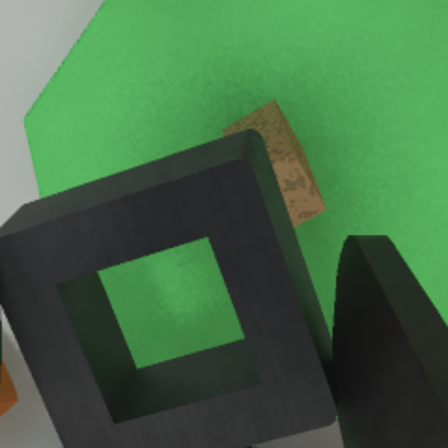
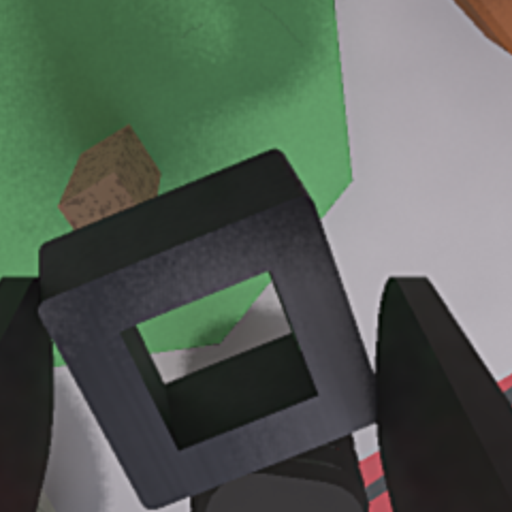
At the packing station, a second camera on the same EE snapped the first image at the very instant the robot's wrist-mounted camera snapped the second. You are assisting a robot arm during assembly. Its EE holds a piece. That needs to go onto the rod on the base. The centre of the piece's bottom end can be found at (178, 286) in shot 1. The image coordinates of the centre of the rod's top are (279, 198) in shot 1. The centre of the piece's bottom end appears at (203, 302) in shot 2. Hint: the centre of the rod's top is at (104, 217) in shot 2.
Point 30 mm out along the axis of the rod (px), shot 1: (302, 283)
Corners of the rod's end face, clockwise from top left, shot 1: (231, 187), (293, 152), (326, 209), (265, 242)
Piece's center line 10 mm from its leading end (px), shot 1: (165, 317)
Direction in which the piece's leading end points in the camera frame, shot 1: [0.15, -0.36, 0.92]
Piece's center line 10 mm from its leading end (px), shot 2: (215, 342)
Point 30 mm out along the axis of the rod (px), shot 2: (81, 295)
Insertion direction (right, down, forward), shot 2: [0.00, -0.43, 0.90]
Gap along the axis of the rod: 31.6 mm
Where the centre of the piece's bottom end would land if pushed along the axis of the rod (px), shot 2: (205, 219)
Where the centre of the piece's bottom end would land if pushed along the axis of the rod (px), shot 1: (176, 196)
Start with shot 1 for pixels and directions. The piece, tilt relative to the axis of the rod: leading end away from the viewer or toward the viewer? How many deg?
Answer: 5.7° away
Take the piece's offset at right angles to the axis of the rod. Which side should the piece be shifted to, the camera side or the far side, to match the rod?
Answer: The far side, 2.8 mm.
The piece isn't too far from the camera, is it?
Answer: No, it isn't.
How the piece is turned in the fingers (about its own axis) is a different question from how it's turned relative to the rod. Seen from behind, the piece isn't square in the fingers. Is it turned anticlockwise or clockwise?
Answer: anticlockwise
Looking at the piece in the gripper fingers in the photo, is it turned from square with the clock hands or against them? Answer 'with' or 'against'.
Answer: against
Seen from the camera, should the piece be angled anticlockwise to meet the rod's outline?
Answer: Yes
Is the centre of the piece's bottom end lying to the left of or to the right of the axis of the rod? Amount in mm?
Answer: 15.0 mm left
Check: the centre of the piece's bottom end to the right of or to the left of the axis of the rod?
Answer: Left
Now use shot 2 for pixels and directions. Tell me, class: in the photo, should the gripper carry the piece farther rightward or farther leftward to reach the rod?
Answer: It should carry it farther leftward.
